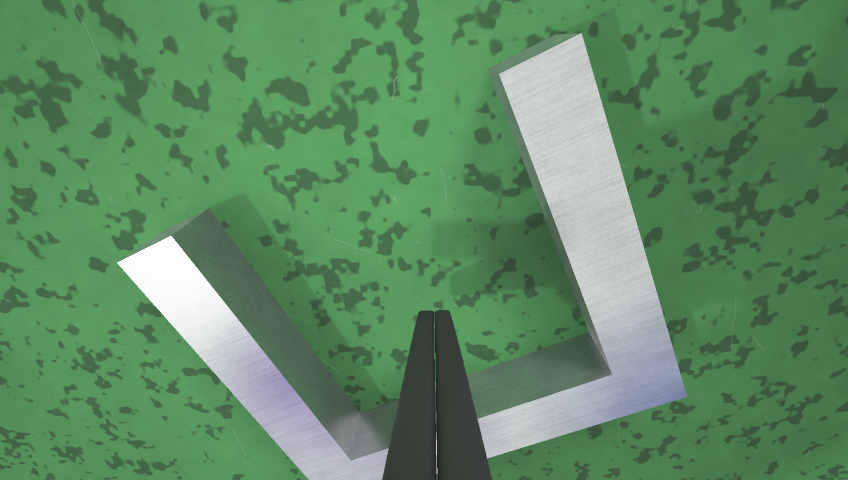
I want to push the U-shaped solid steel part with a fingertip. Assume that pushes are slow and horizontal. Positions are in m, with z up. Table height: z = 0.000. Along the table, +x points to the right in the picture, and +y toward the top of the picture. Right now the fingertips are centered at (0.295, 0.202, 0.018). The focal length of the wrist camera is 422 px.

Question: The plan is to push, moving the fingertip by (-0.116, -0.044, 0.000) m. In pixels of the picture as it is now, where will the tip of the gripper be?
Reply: (149, 407)

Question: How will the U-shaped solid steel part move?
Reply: It slides, and turns counterclockwise by about 5° (seen from above).

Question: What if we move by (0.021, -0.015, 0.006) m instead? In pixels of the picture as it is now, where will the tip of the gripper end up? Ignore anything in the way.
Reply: (491, 364)

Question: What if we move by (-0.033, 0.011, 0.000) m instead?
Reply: (342, 293)
